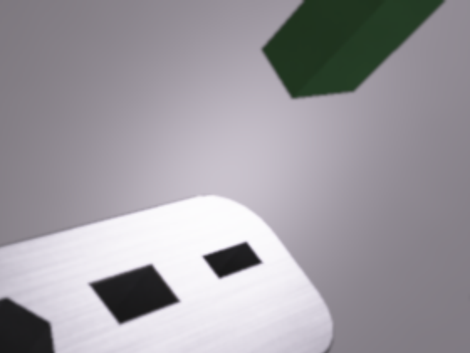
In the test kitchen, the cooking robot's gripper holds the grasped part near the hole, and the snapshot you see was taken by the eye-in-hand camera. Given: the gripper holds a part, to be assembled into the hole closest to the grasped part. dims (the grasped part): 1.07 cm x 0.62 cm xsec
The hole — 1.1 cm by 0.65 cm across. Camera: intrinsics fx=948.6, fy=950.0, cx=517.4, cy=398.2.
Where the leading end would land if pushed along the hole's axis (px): (127, 295)
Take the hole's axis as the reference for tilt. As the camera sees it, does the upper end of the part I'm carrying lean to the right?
Yes
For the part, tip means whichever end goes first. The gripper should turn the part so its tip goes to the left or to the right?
So the tip goes to the right.
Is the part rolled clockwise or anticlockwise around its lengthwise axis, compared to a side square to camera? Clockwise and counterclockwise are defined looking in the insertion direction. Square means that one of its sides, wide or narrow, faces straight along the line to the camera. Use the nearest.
Clockwise
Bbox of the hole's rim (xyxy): [89, 264, 179, 323]
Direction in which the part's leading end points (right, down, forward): [-0.70, 0.41, 0.58]
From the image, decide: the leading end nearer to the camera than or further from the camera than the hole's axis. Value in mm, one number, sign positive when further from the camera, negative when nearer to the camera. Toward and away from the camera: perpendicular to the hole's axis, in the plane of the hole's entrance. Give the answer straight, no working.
-1.4
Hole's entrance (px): (136, 292)
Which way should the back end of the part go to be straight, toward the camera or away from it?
Away from the camera, by 4°.
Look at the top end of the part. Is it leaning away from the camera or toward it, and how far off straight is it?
Toward the camera, 4 degrees
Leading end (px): (309, 71)
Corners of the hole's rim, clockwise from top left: (89, 284), (151, 264), (179, 301), (119, 323)
